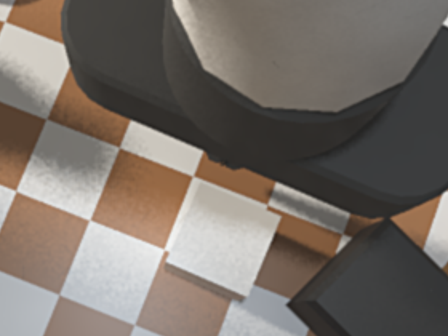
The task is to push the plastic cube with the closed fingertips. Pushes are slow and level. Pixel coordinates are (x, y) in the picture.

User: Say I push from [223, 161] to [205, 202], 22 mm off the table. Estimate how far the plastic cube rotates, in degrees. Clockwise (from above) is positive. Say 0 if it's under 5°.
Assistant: -7
